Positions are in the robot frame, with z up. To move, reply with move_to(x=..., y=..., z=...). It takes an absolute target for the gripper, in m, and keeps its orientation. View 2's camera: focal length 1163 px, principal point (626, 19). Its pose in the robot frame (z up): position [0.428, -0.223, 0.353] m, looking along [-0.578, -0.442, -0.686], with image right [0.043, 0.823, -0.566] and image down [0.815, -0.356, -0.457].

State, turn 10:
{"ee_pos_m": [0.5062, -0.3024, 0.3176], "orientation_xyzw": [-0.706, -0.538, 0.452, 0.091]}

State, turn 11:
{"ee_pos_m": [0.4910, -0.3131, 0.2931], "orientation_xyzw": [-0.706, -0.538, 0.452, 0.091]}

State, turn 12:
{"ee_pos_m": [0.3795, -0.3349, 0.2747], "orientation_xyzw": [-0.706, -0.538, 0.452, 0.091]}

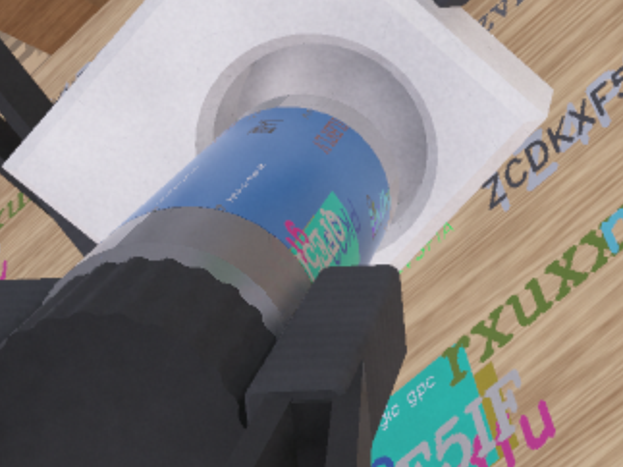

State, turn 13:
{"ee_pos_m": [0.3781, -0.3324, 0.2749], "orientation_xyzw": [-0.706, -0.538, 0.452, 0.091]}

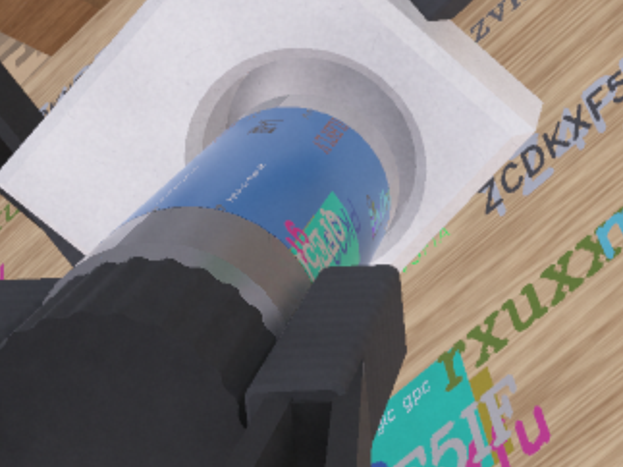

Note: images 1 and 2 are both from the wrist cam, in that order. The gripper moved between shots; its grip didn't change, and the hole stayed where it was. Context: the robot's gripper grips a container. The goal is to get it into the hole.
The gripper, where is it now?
[0.3781, -0.3324, 0.2749]
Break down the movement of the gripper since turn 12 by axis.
[-0.0014, 0.0025, 0.0002]
